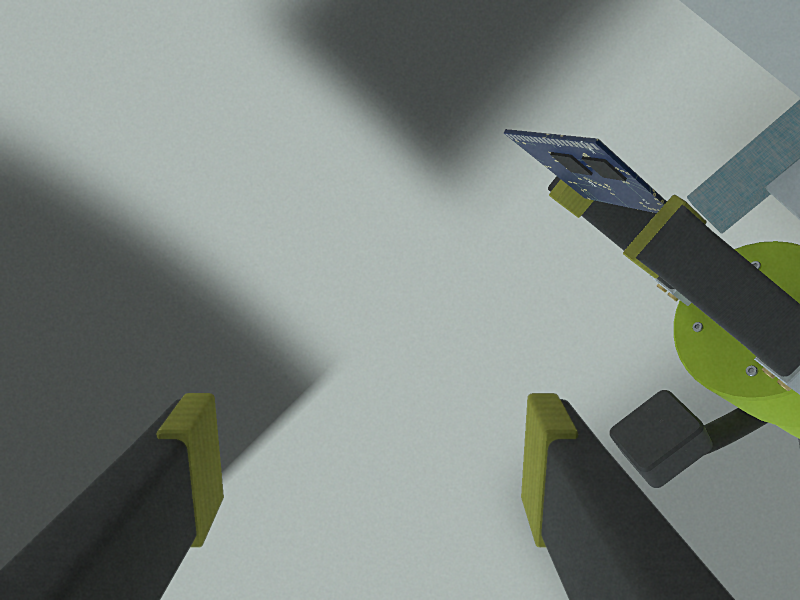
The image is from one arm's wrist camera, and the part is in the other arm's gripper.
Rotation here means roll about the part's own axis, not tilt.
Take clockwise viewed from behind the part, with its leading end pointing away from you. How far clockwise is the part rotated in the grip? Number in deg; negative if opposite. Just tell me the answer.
18
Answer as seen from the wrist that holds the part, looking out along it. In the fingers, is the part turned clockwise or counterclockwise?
clockwise
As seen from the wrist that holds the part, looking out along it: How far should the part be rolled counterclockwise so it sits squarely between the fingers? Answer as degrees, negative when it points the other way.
18
